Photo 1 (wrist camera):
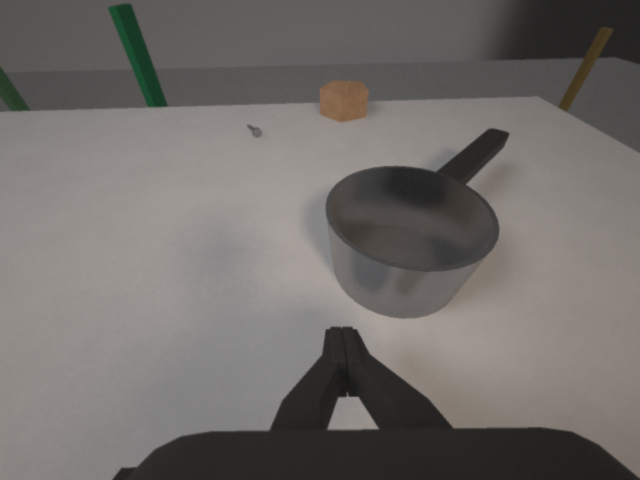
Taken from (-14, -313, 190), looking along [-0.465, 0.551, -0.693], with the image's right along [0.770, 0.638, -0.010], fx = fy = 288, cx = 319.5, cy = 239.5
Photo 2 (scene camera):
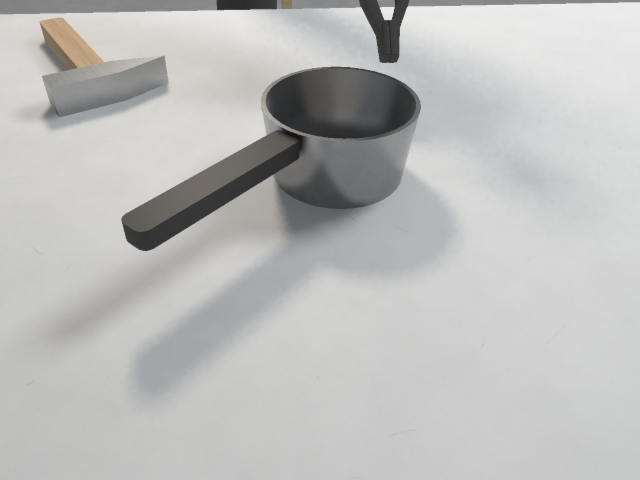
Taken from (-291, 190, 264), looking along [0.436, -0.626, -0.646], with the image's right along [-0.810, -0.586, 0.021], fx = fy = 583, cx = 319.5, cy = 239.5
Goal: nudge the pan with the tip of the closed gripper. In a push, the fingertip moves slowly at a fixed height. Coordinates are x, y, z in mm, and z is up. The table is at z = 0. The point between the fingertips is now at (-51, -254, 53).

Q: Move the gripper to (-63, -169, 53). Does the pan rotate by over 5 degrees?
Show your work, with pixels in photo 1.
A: The push goes from (341, 340) to (401, 239).
In photo 1, it goes mostly up.
The center of mass is at (405, 237). Projected to the push's height, it's at (412, 211).
The push's line passes through the center of mass.
Pushing up, through the center of mass, slides it with almost no turn.
Answer: No.

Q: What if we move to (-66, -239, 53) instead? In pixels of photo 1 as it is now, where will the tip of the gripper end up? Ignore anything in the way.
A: (336, 305)

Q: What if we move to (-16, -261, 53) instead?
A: (396, 401)

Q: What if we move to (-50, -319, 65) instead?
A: (234, 463)

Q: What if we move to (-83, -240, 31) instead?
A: (313, 310)
